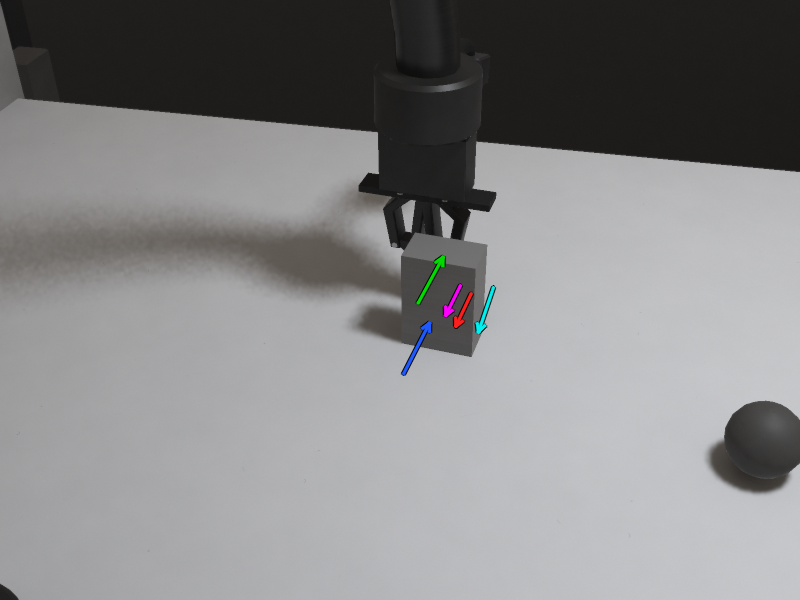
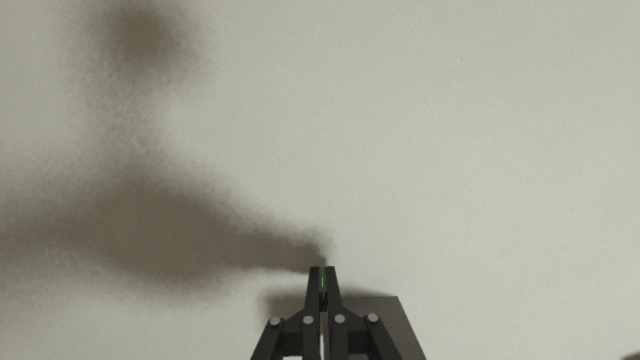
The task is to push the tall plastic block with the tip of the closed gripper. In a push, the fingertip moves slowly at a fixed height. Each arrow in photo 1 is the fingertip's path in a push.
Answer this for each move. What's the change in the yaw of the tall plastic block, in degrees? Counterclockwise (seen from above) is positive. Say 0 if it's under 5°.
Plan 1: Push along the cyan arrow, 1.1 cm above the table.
-17
